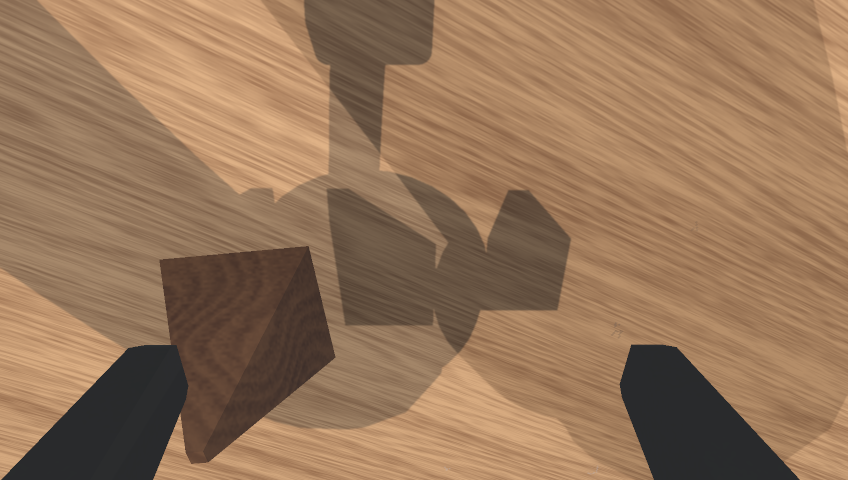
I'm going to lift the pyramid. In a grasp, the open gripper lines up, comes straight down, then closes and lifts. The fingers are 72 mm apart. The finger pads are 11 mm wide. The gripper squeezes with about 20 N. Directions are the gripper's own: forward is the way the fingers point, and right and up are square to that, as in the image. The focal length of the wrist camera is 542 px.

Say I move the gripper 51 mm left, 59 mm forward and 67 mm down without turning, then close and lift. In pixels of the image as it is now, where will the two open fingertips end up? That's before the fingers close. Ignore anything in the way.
[131, 387] and [360, 386]

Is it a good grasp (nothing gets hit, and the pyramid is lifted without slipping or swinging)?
Yes

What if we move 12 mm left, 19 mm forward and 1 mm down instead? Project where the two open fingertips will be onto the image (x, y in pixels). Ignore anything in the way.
[153, 296] and [527, 296]

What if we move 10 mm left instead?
[117, 366] and [563, 365]
